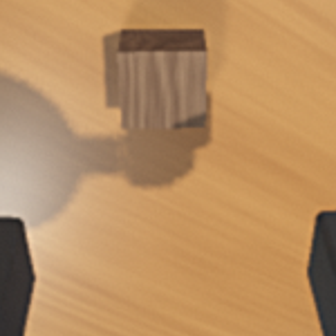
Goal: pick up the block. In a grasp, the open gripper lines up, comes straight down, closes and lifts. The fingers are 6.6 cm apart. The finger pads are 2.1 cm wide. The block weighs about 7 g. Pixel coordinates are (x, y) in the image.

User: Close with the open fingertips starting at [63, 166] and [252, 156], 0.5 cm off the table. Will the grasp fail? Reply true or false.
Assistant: true
